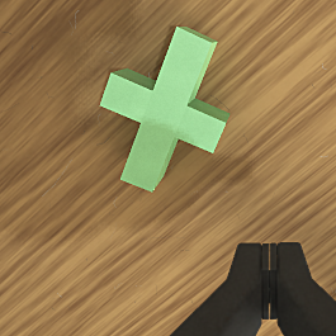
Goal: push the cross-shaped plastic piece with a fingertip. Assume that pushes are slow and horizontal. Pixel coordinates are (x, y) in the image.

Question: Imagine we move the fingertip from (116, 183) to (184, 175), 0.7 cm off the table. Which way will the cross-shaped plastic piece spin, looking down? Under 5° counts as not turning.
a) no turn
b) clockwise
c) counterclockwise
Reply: c

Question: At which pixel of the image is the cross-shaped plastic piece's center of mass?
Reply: (169, 109)

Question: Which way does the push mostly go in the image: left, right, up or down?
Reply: right
